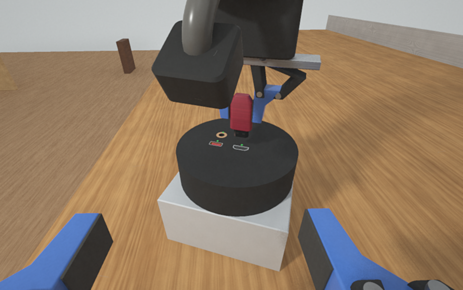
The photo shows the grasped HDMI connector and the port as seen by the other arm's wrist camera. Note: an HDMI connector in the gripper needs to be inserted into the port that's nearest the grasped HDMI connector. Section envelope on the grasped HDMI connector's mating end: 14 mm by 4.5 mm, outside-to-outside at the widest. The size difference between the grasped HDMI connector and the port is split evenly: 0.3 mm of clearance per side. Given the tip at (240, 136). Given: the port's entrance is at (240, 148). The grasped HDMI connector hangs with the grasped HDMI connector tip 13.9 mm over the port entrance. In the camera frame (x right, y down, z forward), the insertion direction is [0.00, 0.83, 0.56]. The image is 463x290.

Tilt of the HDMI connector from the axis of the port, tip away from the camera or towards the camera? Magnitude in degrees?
0 degrees
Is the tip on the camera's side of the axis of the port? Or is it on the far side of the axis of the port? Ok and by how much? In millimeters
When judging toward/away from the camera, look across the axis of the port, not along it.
far side, 0.1 mm
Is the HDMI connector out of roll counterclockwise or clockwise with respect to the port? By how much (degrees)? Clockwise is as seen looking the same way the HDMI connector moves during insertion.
Hard to tell from this view: somewhere between 9 degrees clockwise and 21 degrees counterclockwise. A closer look or another angle would help.
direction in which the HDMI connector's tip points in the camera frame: [0.00, 0.83, 0.56]
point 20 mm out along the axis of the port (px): (241, 130)
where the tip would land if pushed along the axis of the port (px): (240, 147)
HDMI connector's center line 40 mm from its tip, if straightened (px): (242, 96)
